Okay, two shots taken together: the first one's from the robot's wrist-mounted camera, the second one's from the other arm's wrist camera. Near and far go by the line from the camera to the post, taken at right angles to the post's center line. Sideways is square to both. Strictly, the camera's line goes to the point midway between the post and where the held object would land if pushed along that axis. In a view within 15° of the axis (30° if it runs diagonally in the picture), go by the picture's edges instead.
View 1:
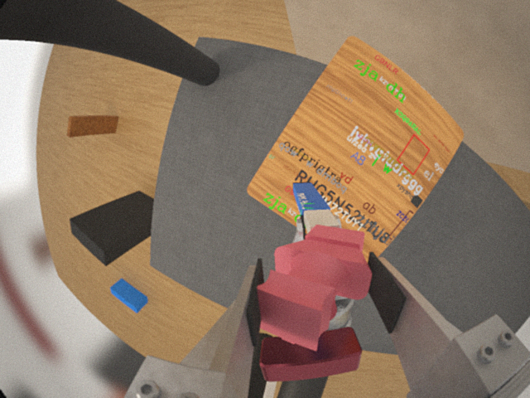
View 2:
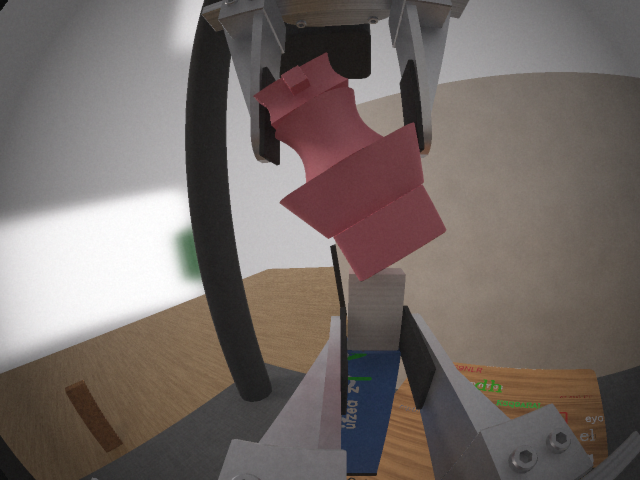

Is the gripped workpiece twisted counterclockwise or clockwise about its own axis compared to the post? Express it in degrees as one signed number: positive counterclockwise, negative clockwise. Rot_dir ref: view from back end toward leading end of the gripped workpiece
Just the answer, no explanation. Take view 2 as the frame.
1

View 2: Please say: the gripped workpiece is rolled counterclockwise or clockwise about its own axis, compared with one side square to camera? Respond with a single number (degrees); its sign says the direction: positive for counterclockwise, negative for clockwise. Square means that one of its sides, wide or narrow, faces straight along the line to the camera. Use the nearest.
4

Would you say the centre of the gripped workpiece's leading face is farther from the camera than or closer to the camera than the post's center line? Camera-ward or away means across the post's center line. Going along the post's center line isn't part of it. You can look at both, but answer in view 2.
Closer

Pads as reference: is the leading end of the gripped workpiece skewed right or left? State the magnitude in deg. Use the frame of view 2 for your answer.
30° right

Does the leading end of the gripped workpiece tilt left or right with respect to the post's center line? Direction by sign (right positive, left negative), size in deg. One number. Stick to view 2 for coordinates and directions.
31

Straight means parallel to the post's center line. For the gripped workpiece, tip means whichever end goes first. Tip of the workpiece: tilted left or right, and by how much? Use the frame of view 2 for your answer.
Right by 31°
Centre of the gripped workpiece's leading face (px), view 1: (338, 243)
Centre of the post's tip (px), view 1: (325, 232)
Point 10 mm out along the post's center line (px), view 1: (329, 240)
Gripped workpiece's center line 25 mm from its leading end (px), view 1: (323, 267)
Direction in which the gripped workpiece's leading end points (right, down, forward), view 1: [0.53, -0.27, 0.80]
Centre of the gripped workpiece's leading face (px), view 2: (398, 250)
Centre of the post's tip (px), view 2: (376, 271)
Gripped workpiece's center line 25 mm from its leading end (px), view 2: (356, 178)
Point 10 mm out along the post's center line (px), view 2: (377, 240)
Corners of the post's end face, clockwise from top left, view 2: (349, 267), (401, 268), (405, 274), (348, 274)
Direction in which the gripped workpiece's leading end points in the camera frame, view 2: [0.52, 0.85, 0.08]
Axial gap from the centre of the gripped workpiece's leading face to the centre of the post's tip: 7.3 mm
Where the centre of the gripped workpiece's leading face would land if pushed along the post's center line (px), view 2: (397, 274)
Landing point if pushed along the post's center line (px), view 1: (335, 237)
